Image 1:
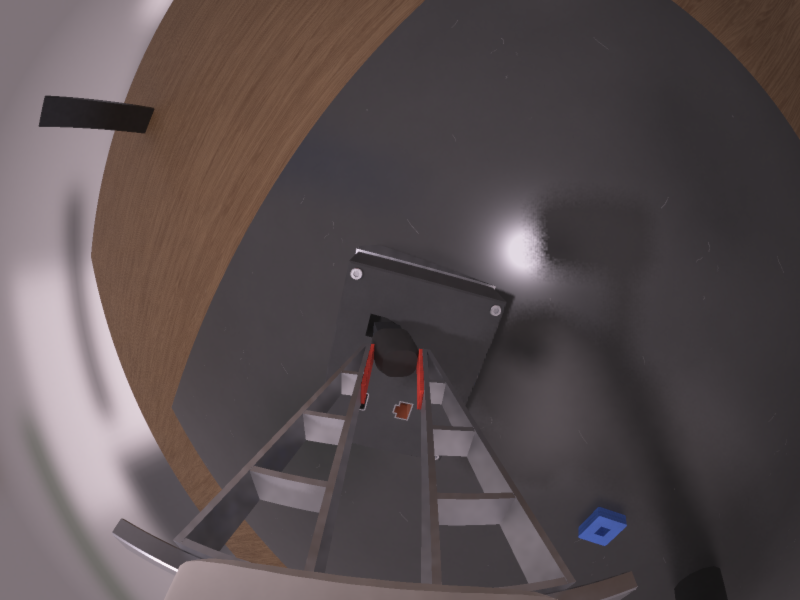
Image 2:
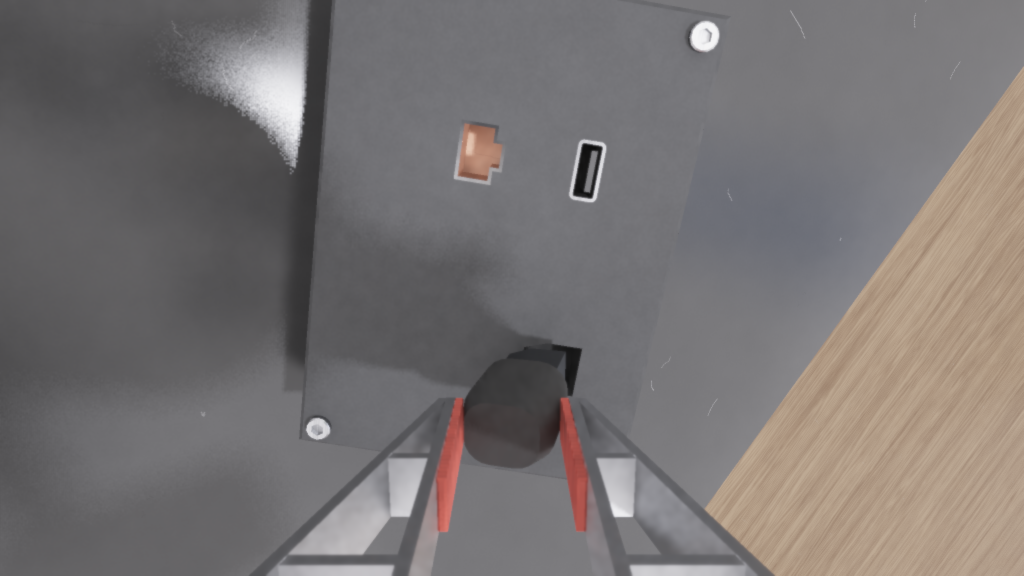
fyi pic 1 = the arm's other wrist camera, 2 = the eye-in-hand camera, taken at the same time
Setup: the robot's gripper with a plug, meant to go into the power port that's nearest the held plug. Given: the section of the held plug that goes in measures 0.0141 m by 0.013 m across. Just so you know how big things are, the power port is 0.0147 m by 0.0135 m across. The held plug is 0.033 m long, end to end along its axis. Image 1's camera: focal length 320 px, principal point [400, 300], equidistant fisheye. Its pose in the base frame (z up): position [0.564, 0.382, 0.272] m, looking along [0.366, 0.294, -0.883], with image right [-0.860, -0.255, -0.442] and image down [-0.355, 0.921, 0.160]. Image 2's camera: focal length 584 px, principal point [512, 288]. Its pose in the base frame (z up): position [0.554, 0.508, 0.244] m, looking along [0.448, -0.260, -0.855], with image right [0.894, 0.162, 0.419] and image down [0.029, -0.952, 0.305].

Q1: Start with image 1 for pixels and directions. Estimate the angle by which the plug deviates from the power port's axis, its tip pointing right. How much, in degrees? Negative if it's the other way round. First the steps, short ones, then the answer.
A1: Tip at [386, 332]
30 mm back along its center line: [398, 360]
If it were straight, that would be at [381, 359]
The difference has a component of 16.6 px right
At about 2.23 px/mm, that's 16.6 / 2.23 = 7.4 mm
Its back end leans asin(7.4 / 30) = 14° that way, so its tip points left
So: -14
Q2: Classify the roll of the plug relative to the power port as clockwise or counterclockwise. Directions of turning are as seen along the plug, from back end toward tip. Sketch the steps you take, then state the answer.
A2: Across its tip, its midline runs from [373, 332] to [399, 332]
Matched to the power port, that would run from [373, 330] to [398, 334]
So it's rolled about 9° counterclockwise
So: counterclockwise
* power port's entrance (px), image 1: [381, 328]
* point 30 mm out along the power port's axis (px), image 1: [375, 352]
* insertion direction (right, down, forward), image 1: [0.03, -0.30, 0.95]
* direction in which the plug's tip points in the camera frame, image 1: [-0.22, -0.32, 0.92]
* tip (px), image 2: [537, 372]
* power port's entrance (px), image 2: [549, 368]
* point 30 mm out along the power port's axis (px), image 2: [556, 425]
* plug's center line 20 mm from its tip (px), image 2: [517, 407]
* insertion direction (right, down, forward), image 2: [0.01, -0.26, 0.97]
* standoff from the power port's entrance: 4.3 mm
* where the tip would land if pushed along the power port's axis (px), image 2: [536, 366]
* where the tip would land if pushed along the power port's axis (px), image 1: [386, 329]
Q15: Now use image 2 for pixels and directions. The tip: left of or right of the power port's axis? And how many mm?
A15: 3.1 mm left
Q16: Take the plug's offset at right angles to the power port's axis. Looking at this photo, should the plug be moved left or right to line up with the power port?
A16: It should be moved right.
